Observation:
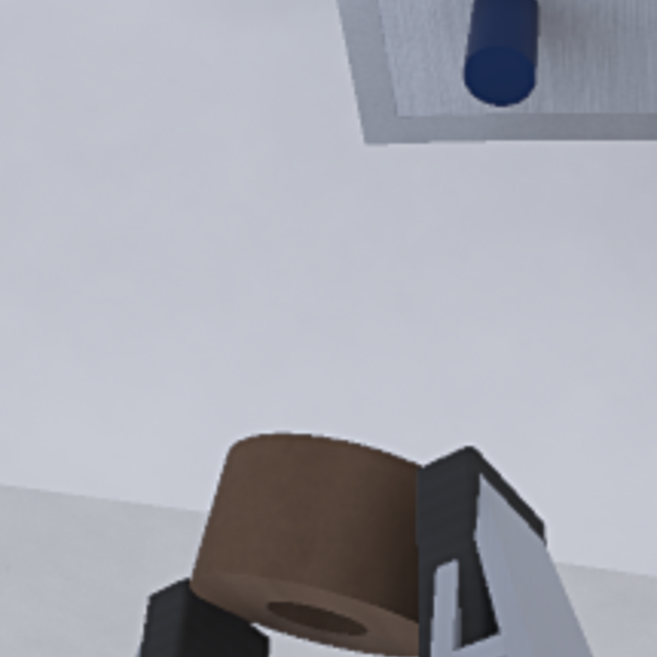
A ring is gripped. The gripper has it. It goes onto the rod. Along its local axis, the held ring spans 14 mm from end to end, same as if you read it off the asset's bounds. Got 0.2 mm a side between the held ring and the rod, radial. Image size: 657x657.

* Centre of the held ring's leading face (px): x=352, y=486
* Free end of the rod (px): x=499, y=76
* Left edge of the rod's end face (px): x=463, y=70
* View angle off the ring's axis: 72.0 degrees
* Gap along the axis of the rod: 68.8 mm
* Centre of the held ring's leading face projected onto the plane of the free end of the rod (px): x=420, y=115
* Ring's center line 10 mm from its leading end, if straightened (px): x=337, y=565
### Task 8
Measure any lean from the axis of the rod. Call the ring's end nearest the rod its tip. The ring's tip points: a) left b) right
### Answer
b
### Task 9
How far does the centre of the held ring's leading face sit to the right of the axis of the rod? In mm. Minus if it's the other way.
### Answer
-10.2
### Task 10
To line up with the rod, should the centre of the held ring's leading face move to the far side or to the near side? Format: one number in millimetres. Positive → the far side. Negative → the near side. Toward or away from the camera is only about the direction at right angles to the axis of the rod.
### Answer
-8.6
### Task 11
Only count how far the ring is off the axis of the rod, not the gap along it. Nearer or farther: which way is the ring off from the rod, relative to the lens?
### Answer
Farther
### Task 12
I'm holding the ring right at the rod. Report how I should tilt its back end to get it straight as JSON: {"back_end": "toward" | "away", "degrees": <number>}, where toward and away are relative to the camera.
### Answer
{"back_end": "toward", "degrees": 19.4}
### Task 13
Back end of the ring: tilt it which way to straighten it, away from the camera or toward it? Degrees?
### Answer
Toward the camera, 19.4°
